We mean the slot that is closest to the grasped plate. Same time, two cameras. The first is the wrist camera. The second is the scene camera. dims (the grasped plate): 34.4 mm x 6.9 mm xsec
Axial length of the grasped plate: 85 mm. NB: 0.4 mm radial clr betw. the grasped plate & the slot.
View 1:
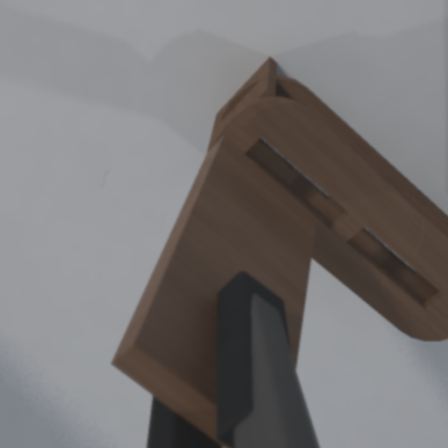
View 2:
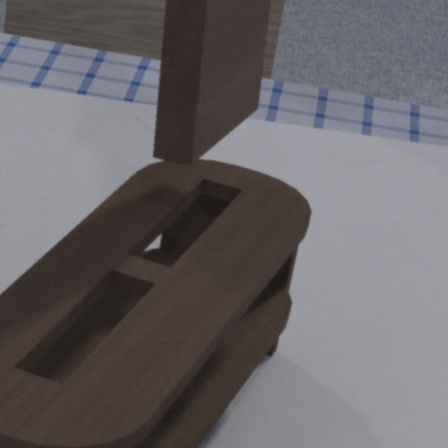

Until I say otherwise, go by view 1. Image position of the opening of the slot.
(297, 184)

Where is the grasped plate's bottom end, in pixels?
(262, 185)

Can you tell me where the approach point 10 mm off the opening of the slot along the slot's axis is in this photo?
(297, 200)

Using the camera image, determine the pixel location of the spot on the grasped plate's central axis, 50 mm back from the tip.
(232, 293)

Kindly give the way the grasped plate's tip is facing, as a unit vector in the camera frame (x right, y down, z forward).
[0.18, -0.53, 0.83]

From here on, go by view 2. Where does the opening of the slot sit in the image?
(187, 220)

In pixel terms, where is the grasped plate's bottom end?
(207, 132)

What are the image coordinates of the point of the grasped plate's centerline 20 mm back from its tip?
(219, 19)

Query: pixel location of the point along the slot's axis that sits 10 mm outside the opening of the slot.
(196, 168)

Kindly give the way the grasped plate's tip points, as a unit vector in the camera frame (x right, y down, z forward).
[-0.04, 0.90, 0.44]

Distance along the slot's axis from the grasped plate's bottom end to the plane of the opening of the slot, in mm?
12.0 mm

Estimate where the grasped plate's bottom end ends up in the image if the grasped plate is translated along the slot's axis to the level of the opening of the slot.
(197, 194)

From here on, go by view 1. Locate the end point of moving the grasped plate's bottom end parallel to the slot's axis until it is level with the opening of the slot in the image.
(264, 166)

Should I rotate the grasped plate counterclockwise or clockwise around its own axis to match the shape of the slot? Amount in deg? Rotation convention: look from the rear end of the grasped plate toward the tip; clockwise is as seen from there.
0.0 degrees

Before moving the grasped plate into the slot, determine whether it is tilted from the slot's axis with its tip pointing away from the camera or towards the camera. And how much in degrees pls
Towards, 1.6 degrees

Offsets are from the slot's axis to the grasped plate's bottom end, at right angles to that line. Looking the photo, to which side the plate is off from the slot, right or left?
Left

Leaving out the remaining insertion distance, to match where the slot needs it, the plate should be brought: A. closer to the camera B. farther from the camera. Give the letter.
B

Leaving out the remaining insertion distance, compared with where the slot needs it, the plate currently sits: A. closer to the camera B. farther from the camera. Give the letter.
A

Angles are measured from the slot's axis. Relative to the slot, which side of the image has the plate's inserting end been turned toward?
Right

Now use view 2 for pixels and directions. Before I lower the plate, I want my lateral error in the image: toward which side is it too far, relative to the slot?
The right.

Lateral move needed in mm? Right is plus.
-0.8 mm
